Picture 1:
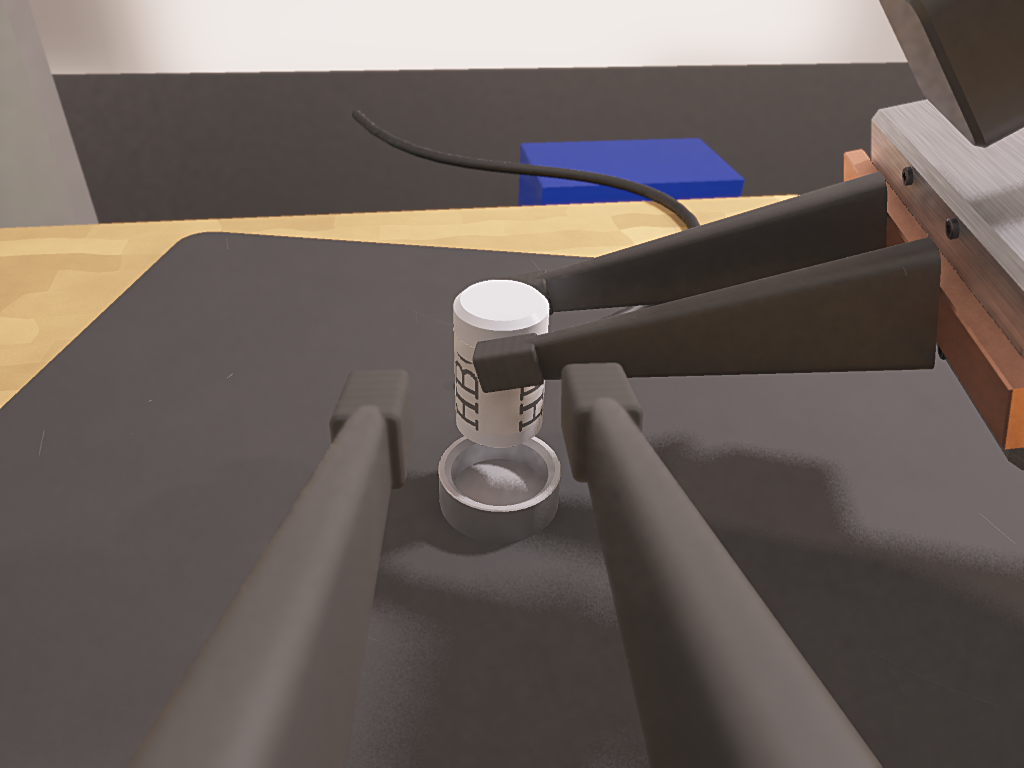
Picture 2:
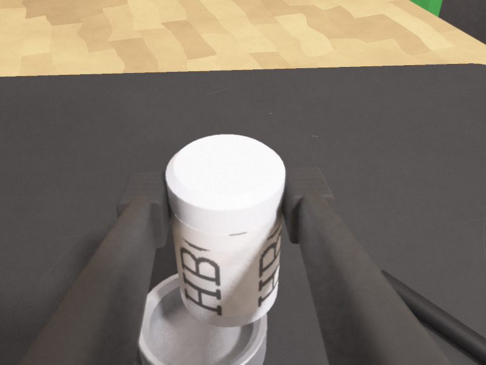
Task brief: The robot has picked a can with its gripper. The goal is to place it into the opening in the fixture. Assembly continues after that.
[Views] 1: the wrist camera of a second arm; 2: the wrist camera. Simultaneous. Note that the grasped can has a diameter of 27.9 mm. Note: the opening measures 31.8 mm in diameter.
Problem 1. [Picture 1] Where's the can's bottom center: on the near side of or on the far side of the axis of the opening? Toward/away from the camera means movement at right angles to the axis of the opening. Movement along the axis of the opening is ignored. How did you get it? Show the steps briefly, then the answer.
Picture 1: bottom at (499, 424), opening at (499, 466)
Picture 2: bottom at (229, 290), opening at (201, 317)
Let g be the gap along the axis, d the offset away from picture 1's camera, and s the offset to the right in picture 1
s ≈ -0.5 mm
In picture 1 it looks 13.8 mm out along the axis: 0.74 g + 0.67 d = 13.8
In picture 2 it looks 8.8 mm across the axis (right is positive): 1.0 d + 0.02 s = 8.8
Solving: g = 10.7 mm, d = 8.8 mm
=> far side
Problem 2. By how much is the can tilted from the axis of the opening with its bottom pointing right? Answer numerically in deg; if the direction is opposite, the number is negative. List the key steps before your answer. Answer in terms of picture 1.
Bottom at (499, 424)
30 mm back along its center line: (500, 346)
If it were straight, that would be at (500, 346)
The difference has a component of 0.0 px right
At about 3.31 px/mm, that's 0.0 / 3.31 = 0.0 mm
Its top leans asin(0.0 / 30) = 0° that way
=> 0
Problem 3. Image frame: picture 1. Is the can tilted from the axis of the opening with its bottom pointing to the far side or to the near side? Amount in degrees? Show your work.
Bottom at (499, 424)
30 mm back along its center line: (500, 346)
If it were straight, that would be at (500, 346)
The difference has a component of 0.0 px to the far side
At about 1.8 px/mm, that's 0.0 / 1.8 = 0.0 mm
Its top leans asin(0.0 / 30) = 0° that way
=> 0 degrees
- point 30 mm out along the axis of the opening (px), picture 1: (501, 392)
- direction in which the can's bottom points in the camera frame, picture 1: [-0.03, 0.81, 0.59]
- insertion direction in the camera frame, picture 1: [-0.03, 0.81, 0.59]
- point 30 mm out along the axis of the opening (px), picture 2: (195, 249)
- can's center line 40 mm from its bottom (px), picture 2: (225, 184)
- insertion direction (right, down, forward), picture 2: [0.00, 0.77, 0.63]
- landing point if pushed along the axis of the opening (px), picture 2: (229, 312)
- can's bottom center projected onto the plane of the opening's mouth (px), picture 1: (498, 448)
